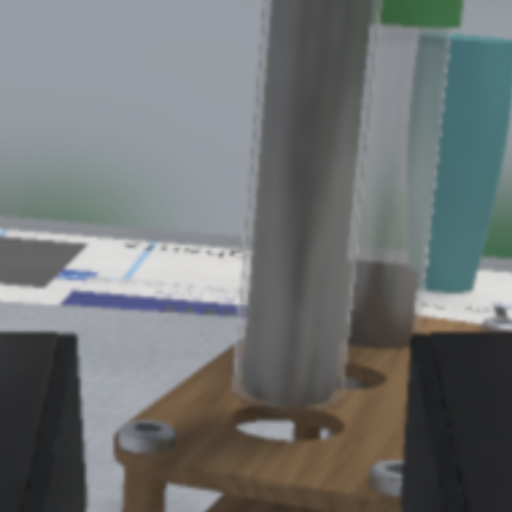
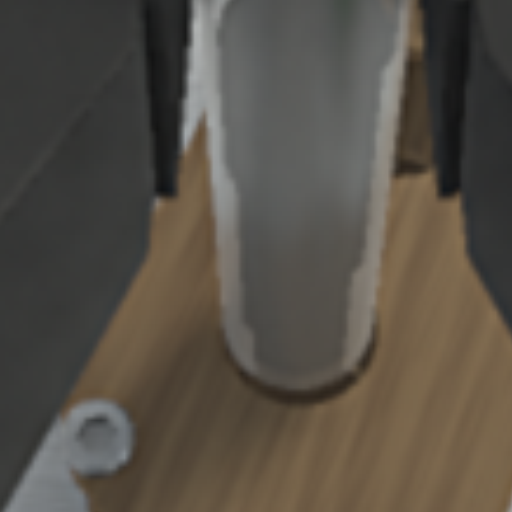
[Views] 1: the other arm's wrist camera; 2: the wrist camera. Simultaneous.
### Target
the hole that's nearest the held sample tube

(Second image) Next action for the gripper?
It's lined up and straight, so push it straight in.
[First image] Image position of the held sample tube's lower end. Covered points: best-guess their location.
(286, 400)
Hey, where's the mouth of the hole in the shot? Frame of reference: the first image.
(286, 421)
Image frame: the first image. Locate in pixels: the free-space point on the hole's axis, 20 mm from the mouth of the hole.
(299, 260)
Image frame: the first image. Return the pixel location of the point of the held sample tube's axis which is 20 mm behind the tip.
(301, 237)
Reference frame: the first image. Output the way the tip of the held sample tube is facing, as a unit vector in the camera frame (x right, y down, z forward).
[-0.08, 0.95, 0.30]
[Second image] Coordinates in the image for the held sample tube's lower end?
(297, 319)
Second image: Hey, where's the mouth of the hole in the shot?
(300, 327)
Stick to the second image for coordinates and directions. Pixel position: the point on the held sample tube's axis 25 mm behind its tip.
(300, 204)
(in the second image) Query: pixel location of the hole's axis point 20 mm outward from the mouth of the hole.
(301, 241)
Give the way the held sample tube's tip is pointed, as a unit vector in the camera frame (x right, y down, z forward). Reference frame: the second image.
[-0.01, 0.57, 0.82]
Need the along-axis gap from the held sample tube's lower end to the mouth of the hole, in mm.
2.8 mm
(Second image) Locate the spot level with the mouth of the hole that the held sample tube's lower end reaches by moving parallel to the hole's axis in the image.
(297, 330)
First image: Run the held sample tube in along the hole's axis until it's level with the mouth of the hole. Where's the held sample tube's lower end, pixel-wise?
(285, 422)
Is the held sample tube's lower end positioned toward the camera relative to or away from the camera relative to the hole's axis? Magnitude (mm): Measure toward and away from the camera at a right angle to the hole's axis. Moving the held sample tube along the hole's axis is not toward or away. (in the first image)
toward, 0.3 mm
